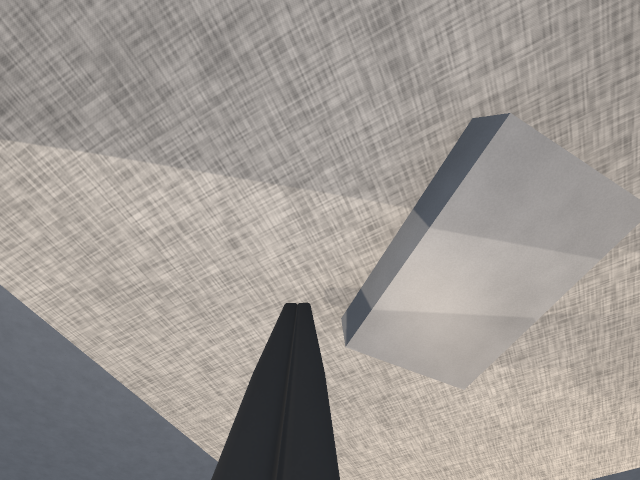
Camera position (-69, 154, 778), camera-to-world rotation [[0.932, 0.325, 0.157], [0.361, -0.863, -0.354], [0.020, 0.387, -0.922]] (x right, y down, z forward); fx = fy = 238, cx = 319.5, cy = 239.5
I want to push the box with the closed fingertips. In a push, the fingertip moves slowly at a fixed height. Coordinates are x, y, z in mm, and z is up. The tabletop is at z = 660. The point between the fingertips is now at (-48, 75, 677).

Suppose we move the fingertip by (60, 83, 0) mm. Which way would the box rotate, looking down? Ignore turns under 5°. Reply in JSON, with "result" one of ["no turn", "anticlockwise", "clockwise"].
{"result": "clockwise"}

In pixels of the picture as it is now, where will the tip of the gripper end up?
(490, 202)

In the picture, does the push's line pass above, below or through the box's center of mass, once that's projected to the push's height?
Above it

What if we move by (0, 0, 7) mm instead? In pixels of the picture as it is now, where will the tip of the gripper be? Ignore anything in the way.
(297, 317)
